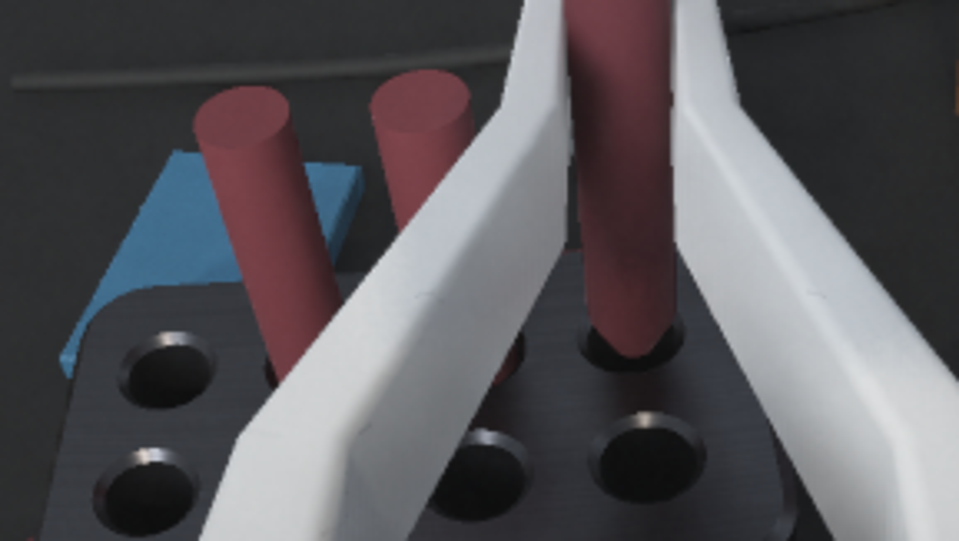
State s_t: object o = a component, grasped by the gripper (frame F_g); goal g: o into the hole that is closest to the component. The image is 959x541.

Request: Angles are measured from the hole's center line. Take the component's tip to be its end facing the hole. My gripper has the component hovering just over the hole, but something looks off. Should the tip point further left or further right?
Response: Further right.
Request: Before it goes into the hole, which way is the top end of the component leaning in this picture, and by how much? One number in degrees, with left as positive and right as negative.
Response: -2°
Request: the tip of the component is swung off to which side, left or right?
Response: left
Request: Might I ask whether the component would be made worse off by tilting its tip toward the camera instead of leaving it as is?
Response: No
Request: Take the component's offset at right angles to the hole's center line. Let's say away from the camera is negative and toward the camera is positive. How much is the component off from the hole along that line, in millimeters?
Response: +2.0 mm
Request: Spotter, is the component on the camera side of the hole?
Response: Yes
